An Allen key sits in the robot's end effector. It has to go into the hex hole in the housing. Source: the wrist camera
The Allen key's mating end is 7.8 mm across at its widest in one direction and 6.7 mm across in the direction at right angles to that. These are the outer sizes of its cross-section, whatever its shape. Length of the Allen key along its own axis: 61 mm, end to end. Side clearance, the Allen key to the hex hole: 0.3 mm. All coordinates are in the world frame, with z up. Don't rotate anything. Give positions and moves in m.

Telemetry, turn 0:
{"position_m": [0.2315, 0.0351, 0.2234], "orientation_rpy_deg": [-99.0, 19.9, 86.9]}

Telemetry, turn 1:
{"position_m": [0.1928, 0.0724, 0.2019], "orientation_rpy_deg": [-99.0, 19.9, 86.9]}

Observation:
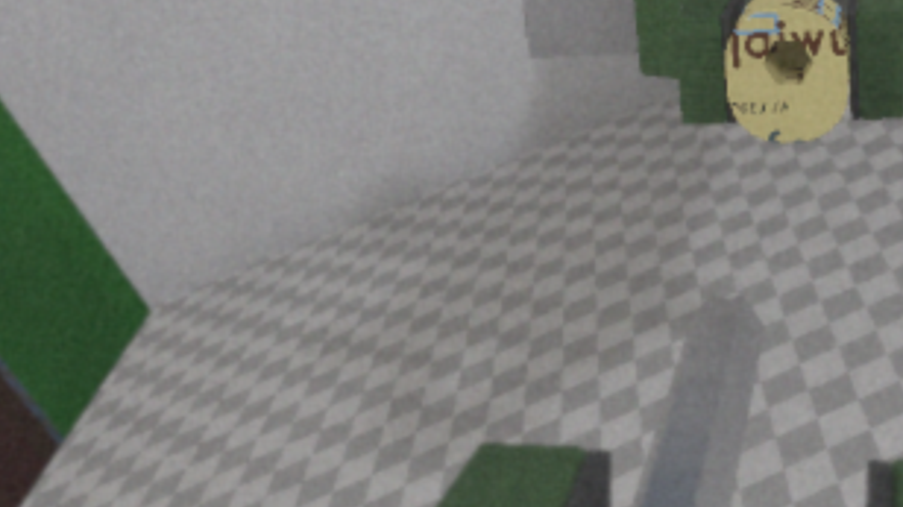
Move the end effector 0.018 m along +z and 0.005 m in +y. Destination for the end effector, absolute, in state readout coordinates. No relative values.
[0.1928, 0.0774, 0.2199]
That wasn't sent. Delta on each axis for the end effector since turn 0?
[-0.0387, 0.0373, -0.0215]
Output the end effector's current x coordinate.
0.1928
